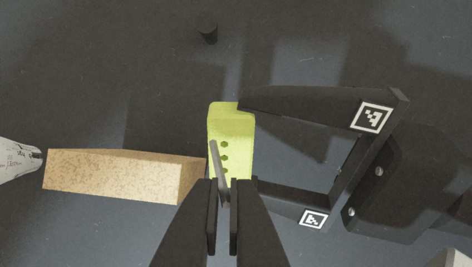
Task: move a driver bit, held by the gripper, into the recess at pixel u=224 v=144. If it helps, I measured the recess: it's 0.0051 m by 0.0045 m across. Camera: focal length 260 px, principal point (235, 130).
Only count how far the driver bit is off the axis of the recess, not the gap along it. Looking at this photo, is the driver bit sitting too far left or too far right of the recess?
It's sitting too far left.
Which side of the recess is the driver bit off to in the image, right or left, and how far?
Left, 6.2 mm
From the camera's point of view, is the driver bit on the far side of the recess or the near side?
The near side
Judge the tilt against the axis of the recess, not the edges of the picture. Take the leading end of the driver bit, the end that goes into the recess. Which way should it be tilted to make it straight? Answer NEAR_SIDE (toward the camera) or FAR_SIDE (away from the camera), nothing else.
NEAR_SIDE
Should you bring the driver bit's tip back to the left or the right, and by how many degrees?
The right, 11°
